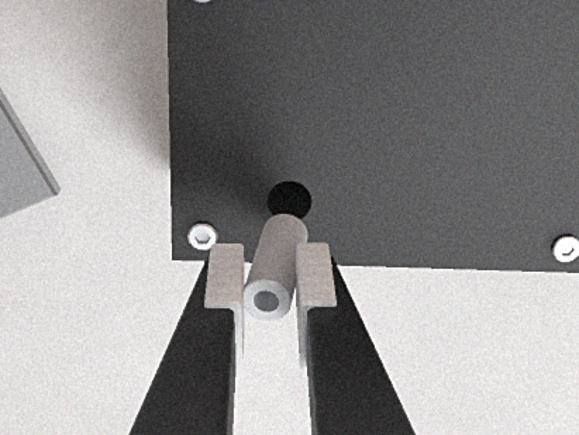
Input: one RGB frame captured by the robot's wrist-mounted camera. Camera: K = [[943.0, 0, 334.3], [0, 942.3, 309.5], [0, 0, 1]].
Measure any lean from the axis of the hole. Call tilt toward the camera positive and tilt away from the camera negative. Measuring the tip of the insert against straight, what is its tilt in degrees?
+5°

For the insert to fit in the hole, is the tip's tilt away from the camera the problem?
No

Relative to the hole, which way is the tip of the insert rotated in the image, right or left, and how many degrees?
Right, 10 degrees

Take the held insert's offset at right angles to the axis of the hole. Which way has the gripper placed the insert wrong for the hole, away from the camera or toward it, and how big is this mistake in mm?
Away from the camera, 2.2 mm.

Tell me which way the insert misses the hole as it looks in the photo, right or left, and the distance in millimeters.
Left, 1.0 millimeters

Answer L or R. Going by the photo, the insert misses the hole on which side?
L
